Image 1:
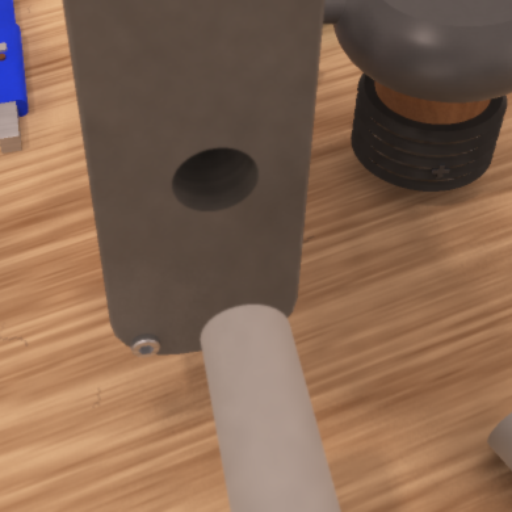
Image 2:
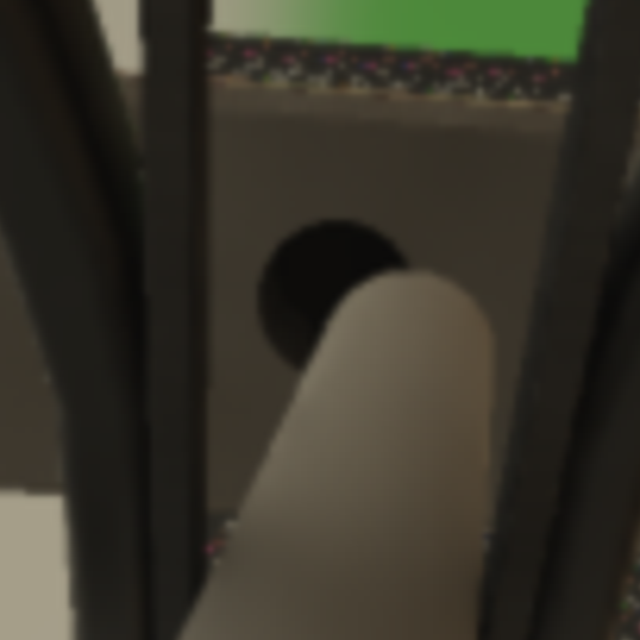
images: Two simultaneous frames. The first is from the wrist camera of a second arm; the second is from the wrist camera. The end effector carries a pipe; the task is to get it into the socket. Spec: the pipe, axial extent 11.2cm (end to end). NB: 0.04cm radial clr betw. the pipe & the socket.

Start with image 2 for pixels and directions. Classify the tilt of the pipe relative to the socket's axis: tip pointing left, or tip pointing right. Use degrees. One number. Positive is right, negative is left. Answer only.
+3
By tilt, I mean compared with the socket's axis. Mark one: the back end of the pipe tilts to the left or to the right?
left
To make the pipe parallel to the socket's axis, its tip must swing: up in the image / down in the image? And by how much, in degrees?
down, 1°
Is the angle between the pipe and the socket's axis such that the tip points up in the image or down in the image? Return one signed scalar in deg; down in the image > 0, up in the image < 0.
-1
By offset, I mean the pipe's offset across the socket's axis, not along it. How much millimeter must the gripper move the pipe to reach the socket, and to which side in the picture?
5.6 mm to the left
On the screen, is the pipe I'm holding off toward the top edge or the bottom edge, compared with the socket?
bottom
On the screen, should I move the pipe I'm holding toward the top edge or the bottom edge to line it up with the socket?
top
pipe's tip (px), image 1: [245, 334]
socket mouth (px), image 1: [215, 180]
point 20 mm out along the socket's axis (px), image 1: [242, 287]
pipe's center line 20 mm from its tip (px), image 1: [275, 470]
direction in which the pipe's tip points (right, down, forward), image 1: [-0.10, -0.67, 0.74]
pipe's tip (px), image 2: [408, 357]
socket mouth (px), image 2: [336, 300]
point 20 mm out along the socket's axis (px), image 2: [328, 339]
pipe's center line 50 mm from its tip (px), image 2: [358, 550]
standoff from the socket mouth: 23.4 mm
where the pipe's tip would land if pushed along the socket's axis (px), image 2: [406, 310]
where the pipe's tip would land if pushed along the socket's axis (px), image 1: [213, 207]
